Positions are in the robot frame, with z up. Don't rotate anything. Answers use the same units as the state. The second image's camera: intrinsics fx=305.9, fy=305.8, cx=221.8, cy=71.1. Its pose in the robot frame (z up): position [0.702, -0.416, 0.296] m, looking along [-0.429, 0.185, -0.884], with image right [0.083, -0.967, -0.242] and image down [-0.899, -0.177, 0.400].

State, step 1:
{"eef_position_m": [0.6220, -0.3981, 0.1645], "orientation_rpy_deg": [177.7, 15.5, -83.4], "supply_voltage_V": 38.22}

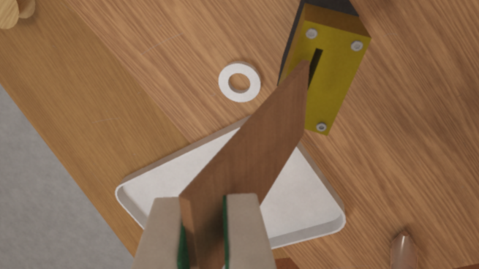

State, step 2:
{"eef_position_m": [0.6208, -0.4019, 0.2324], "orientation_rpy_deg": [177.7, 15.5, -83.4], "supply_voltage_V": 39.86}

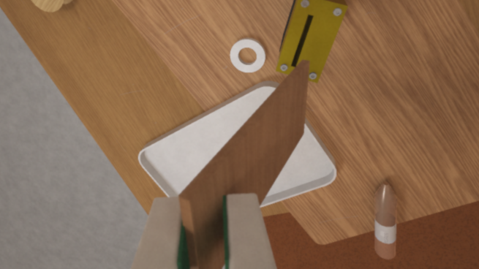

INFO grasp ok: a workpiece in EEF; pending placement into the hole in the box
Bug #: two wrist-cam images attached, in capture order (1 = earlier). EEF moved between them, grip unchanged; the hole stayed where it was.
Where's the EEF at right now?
[0.6208, -0.4019, 0.2324]

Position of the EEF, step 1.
[0.6220, -0.3981, 0.1645]

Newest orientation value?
[177.7, 15.5, -83.4]

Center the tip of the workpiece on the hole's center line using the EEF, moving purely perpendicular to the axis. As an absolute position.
[0.6208, -0.4000, 0.2324]

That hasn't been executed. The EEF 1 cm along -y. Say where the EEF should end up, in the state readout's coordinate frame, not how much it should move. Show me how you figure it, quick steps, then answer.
Now at [0.6208, -0.4019, 0.2324]
Move by [0.0000, -0.0100, 0.0000]
x: 0.6208 + 0.0000 = 0.6208
y: -0.4019 - 0.0100 = -0.4119
z: 0.2324 + 0.0000 = 0.2324
So: [0.6208, -0.4119, 0.2324]
